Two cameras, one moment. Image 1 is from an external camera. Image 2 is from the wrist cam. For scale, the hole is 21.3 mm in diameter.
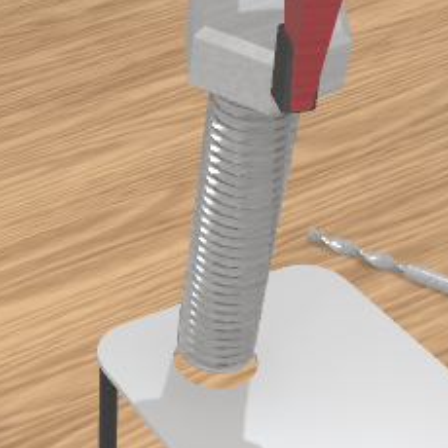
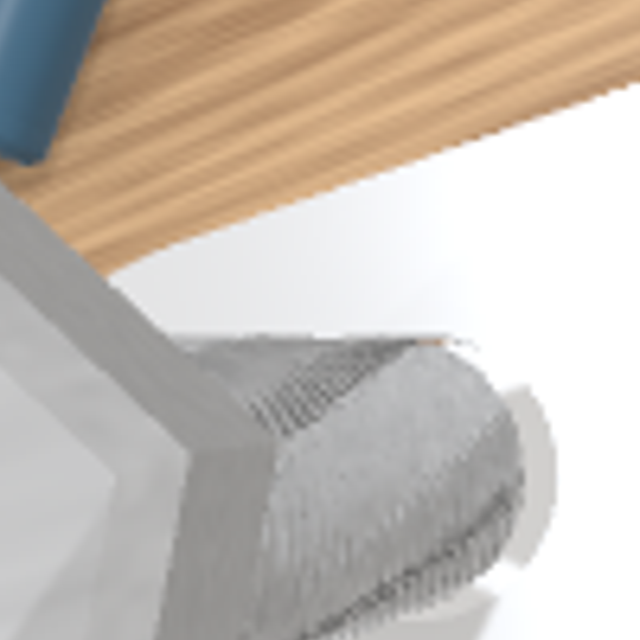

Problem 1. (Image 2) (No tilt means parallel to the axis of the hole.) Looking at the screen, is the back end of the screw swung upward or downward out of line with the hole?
downward
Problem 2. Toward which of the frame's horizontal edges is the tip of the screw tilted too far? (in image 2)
Toward the top edge
